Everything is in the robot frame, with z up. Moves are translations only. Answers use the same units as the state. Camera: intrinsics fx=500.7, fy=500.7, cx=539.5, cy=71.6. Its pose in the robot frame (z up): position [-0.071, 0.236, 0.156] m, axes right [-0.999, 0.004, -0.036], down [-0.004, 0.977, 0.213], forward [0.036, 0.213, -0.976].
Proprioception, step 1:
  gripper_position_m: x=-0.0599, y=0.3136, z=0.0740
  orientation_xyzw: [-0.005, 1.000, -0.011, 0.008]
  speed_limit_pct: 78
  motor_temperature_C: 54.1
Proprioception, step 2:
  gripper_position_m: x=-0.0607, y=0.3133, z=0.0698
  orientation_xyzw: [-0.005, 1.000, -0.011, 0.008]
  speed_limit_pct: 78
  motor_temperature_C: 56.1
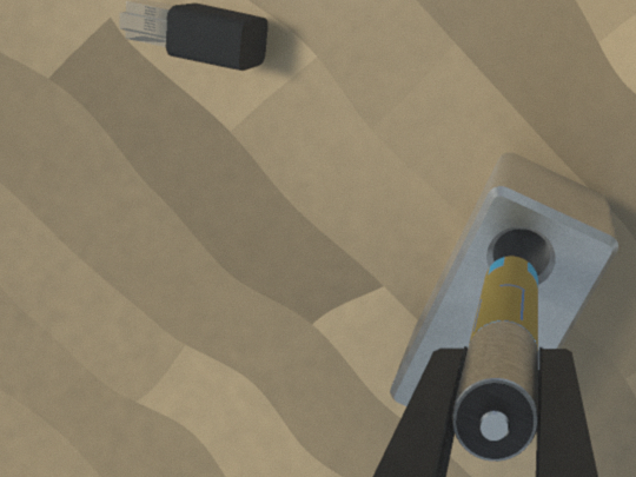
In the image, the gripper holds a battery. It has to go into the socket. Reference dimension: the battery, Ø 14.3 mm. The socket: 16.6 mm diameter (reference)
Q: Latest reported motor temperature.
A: 56.1 C

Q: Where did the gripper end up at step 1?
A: x=-0.0599, y=0.3136, z=0.0740

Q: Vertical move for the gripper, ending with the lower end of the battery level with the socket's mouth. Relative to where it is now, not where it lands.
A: x=0.0000, y=0.0000, z=-0.0104

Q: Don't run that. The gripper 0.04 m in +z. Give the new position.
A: x=-0.0607, y=0.3133, z=0.1098
